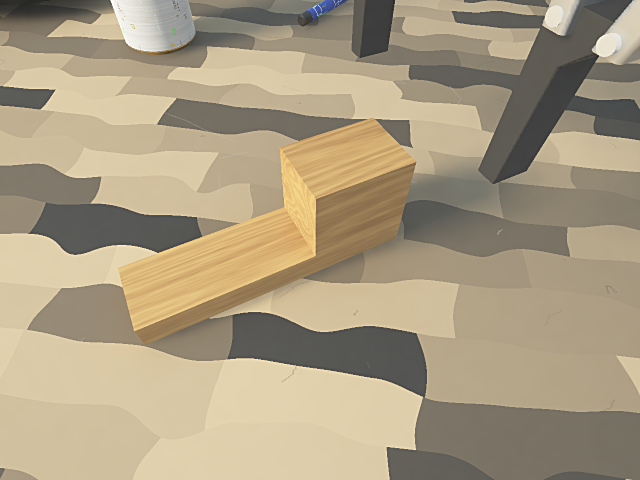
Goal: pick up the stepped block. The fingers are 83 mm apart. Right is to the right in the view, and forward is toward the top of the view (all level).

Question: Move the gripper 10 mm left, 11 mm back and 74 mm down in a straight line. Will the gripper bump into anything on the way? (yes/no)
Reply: yes
